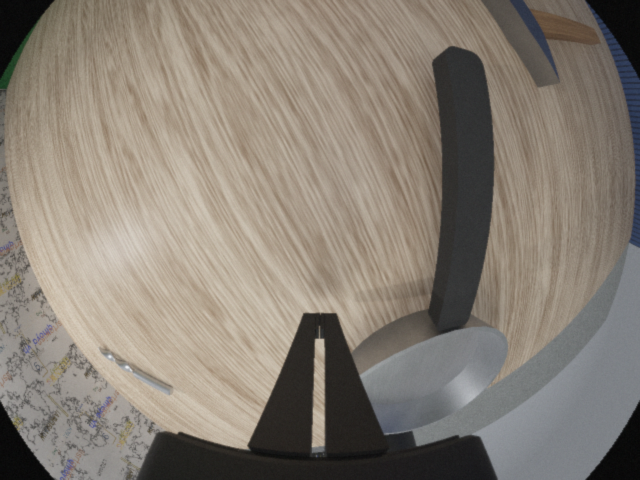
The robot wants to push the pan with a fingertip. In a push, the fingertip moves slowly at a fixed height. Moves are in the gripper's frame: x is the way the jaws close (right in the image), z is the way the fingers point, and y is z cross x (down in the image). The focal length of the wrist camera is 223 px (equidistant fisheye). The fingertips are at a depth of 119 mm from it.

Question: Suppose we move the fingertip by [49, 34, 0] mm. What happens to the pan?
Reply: It slides along with almost no turn.

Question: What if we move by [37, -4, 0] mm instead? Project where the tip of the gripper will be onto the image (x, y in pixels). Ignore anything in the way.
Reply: [384, 310]

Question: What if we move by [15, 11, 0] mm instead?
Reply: [345, 331]
